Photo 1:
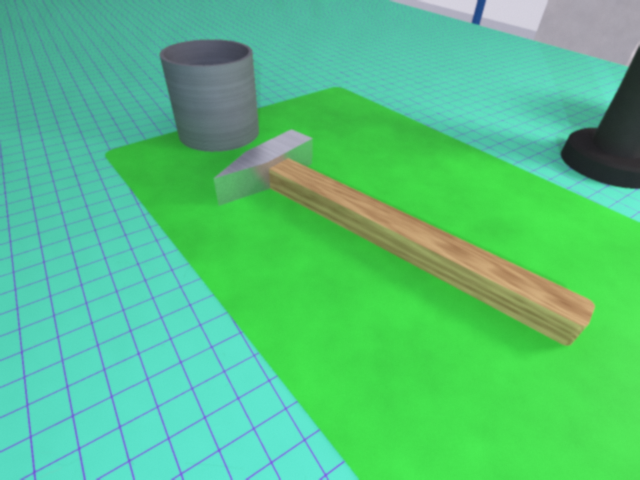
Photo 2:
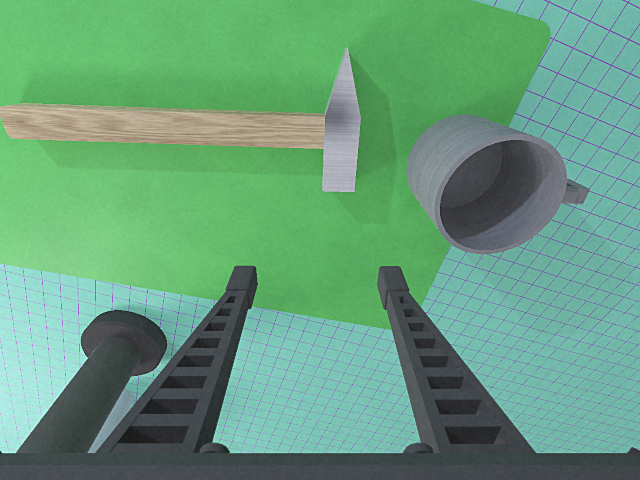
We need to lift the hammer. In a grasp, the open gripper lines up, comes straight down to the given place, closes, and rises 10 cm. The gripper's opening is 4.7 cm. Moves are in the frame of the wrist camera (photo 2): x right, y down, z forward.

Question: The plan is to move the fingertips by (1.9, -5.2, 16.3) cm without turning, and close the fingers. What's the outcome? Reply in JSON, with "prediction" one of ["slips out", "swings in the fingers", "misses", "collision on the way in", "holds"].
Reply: {"prediction": "misses"}

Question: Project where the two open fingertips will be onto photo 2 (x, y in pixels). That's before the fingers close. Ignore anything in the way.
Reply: (313, 196) and (366, 196)

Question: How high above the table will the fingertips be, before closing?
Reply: 1.6 cm

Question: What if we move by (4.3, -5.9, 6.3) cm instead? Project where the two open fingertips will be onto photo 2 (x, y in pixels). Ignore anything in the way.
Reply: (352, 161) and (432, 162)

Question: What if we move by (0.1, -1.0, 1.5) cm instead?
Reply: (265, 247) and (372, 248)
